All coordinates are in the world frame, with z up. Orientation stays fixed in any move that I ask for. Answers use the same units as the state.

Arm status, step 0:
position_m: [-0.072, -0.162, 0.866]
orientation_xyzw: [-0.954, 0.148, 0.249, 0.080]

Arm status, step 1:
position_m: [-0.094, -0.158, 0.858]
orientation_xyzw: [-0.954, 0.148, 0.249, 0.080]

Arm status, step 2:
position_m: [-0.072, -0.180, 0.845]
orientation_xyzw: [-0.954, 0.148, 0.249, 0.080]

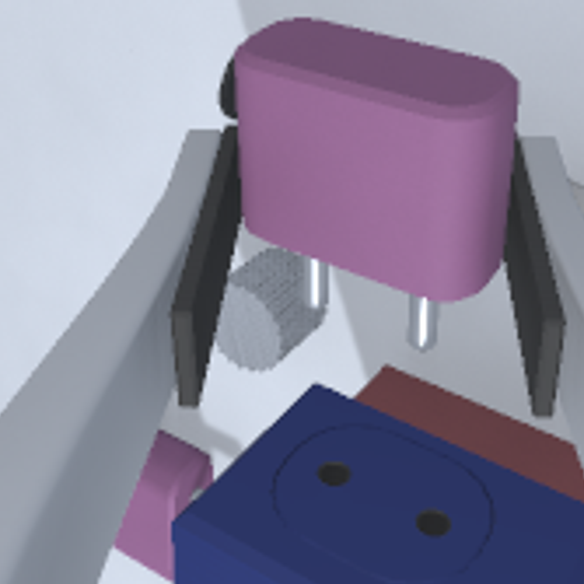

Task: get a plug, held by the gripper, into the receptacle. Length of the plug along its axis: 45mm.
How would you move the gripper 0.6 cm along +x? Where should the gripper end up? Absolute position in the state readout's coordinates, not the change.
[-0.066, -0.180, 0.845]
